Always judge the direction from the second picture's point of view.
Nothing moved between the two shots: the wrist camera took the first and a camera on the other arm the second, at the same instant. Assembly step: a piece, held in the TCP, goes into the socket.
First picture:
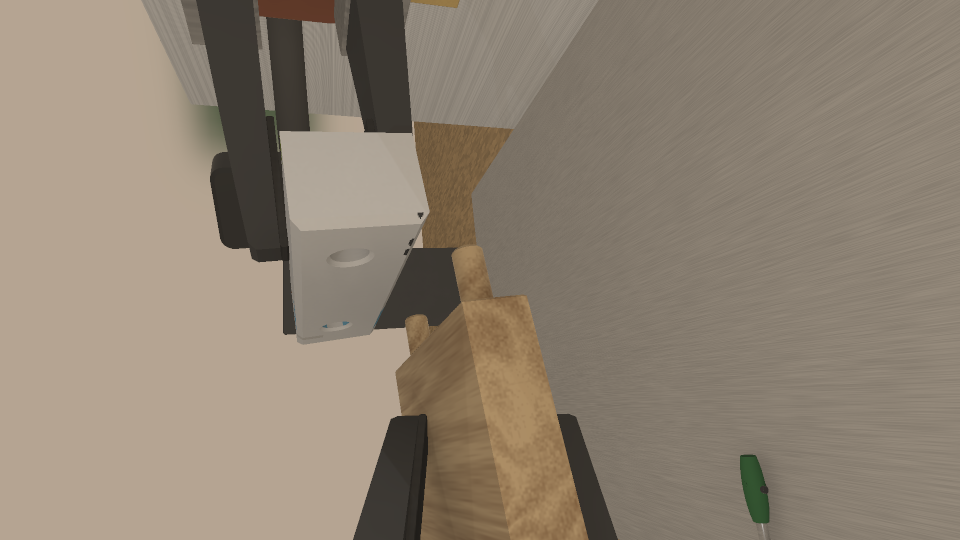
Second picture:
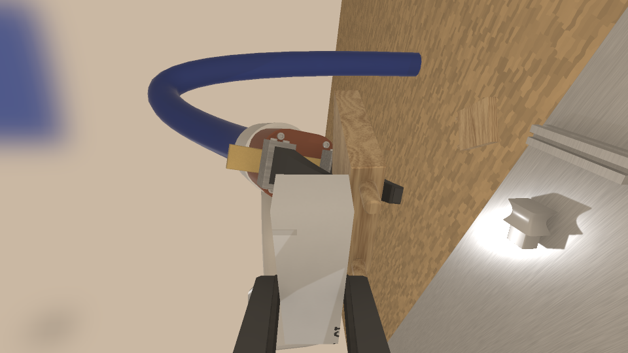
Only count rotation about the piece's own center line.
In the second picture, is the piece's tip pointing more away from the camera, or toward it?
toward

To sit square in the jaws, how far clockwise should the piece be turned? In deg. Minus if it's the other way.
21
